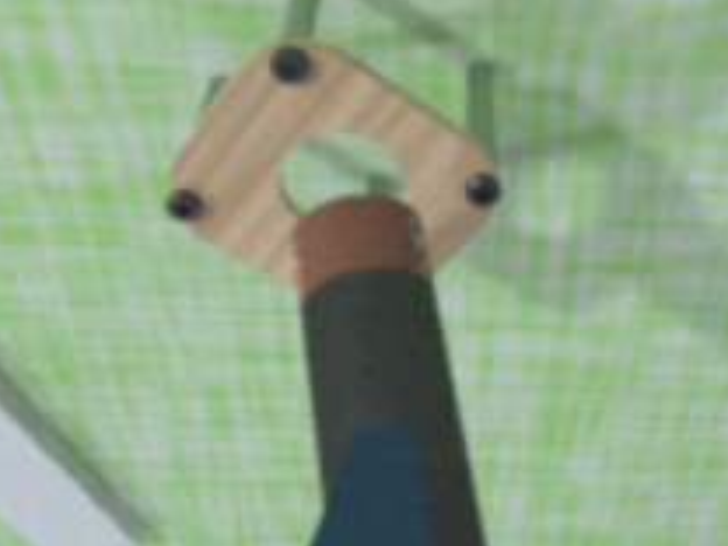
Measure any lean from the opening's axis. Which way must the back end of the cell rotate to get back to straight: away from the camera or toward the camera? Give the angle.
Toward the camera, 13°
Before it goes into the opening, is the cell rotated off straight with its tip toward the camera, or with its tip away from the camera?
It's rotated with its tip toward the camera.
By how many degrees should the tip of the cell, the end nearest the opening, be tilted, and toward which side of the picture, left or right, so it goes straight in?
12° to the right
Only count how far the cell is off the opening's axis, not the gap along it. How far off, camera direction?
1.8 mm too close to the camera.
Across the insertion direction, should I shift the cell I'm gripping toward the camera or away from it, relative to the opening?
I should shift it away from the camera.
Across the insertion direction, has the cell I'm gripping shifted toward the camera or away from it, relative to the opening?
It has shifted toward the camera.
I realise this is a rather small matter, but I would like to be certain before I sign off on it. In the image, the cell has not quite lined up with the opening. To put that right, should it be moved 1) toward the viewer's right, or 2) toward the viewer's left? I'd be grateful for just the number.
2
